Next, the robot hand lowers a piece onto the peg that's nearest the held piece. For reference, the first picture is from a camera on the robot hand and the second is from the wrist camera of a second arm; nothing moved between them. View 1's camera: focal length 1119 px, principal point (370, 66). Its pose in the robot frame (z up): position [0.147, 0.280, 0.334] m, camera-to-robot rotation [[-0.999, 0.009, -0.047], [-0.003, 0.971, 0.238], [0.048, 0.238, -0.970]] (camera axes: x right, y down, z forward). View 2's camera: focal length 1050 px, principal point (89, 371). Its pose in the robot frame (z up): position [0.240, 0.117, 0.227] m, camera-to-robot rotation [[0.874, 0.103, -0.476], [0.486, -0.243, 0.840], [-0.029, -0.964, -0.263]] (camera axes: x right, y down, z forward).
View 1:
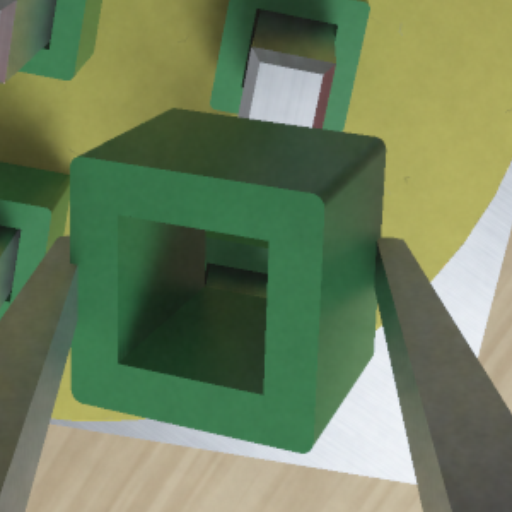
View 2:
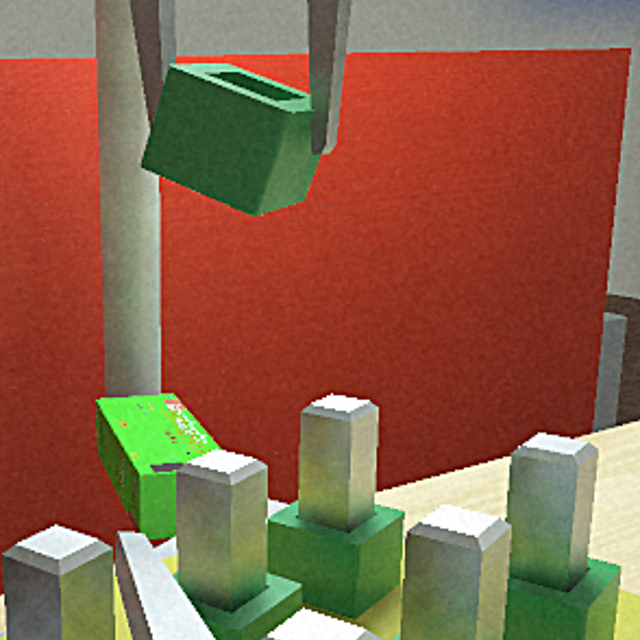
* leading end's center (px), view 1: (269, 233)
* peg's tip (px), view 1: (285, 99)
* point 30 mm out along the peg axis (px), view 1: (280, 151)
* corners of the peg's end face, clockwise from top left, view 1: (260, 62), (323, 74), (310, 135), (247, 123)
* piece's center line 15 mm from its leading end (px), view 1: (217, 279)
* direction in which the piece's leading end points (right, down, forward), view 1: [0.30, -0.20, 0.93]
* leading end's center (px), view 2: (223, 184)
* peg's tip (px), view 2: (222, 460)
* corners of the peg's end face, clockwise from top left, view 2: (188, 462), (216, 449), (256, 459), (229, 472)
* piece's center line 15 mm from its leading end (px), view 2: (245, 117)
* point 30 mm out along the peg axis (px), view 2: (222, 335)
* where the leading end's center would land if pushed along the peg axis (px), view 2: (222, 461)
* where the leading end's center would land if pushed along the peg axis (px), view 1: (283, 95)

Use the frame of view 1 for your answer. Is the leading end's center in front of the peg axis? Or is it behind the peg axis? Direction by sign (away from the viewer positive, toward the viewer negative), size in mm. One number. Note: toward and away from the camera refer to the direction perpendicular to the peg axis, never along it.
-0.5

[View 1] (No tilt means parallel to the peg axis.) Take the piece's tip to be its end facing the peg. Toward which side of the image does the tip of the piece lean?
Right

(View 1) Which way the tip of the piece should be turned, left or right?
It should be turned to the left.

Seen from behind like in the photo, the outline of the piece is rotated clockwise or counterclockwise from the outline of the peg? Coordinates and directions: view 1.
counterclockwise

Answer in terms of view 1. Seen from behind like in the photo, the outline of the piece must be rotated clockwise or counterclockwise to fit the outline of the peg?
clockwise
